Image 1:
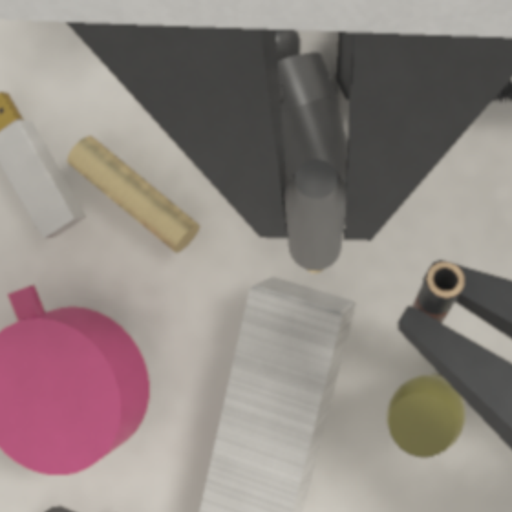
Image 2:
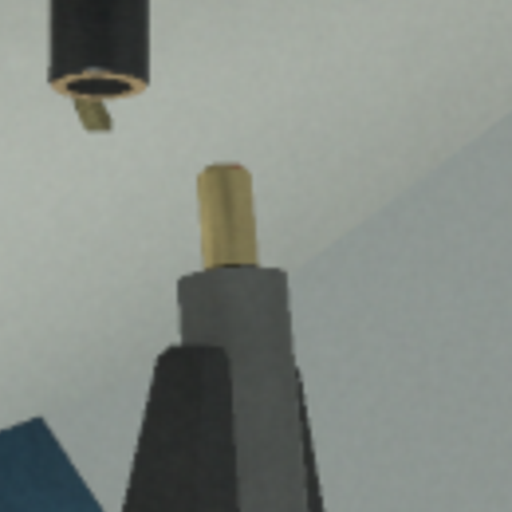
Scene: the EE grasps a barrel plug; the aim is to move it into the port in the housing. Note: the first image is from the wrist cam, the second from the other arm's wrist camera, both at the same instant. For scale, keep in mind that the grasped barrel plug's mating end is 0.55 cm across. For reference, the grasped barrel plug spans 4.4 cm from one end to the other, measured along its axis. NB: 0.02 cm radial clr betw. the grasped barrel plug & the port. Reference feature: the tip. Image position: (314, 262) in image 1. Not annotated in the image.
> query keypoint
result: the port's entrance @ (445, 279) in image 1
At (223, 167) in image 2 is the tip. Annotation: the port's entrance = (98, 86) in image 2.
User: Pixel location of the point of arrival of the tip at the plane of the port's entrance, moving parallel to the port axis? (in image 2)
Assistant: (223, 160)
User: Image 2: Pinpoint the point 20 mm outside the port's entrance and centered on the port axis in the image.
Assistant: (97, 322)
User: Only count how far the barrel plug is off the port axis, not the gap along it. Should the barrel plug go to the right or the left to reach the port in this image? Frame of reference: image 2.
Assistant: The left
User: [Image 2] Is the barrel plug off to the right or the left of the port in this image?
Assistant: The right
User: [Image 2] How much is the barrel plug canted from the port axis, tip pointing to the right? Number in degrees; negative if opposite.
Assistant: -4
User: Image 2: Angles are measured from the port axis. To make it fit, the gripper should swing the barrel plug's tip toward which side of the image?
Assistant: Right
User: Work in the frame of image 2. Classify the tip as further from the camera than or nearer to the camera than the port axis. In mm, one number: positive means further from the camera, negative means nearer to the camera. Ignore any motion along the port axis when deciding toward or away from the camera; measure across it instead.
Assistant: +26.4
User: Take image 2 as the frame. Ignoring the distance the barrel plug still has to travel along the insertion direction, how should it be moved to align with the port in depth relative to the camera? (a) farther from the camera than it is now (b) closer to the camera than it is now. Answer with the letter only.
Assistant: b
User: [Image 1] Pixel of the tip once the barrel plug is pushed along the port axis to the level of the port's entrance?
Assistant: (314, 263)
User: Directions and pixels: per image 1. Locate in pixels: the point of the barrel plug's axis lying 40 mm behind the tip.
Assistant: (316, 188)
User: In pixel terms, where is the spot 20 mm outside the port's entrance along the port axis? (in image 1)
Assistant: (464, 244)
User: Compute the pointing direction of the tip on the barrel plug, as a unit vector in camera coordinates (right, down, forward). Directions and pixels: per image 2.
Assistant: [-0.06, -0.95, 0.30]
